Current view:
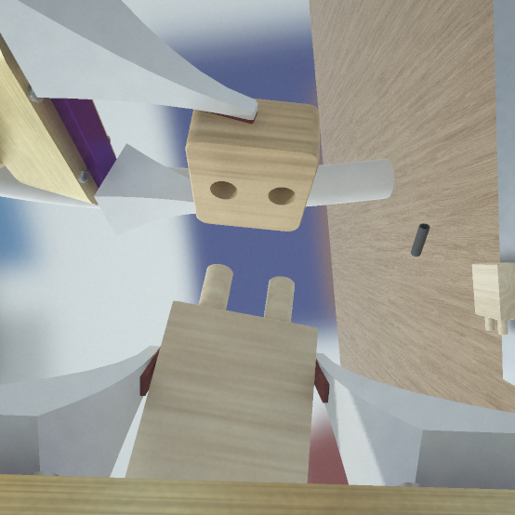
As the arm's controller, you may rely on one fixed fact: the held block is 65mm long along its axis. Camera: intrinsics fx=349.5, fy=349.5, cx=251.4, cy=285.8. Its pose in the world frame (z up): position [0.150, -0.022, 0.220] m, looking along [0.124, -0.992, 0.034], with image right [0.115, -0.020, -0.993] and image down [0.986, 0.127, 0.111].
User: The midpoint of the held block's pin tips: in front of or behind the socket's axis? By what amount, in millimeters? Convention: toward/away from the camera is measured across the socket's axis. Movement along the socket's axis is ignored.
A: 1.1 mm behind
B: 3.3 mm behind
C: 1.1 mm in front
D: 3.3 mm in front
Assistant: B

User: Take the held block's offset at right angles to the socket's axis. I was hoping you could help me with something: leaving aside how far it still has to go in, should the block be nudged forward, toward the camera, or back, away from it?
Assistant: forward

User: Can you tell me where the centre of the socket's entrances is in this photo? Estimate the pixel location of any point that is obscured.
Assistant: (252, 193)

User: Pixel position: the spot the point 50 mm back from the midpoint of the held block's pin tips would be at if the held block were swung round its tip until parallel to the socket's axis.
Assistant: (233, 469)

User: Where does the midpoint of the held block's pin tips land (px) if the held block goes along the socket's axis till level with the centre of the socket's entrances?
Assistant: (258, 200)

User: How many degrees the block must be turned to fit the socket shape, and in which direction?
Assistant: 5° counterclockwise

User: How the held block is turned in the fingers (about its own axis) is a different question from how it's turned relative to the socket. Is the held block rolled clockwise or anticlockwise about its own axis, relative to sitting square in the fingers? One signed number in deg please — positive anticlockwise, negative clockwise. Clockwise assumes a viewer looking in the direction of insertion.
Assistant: -5

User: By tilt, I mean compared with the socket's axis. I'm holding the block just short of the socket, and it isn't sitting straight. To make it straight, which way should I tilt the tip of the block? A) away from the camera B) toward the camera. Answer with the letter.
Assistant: B

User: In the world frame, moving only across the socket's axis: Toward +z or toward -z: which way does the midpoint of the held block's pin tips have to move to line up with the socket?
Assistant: +z

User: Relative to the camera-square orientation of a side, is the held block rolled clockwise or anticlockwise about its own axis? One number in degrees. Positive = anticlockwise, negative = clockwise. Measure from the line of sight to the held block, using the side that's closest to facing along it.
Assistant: -3

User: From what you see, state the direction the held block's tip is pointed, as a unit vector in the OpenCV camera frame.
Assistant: [0.15, -0.89, 0.44]

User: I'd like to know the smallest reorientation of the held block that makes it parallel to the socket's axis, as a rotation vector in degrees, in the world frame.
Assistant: [-1, 3, -3]

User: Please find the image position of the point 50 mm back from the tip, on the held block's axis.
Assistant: (218, 468)

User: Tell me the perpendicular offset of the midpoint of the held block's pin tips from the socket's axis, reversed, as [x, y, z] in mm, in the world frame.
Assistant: [-2.1, 2.8, 1.5]

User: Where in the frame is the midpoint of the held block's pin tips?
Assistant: (251, 275)

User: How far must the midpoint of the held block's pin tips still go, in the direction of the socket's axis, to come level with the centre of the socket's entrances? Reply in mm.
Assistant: 26.7 mm

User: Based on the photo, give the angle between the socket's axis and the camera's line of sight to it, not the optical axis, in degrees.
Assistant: 51°

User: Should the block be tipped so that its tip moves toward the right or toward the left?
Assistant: Its tip should move toward the left.
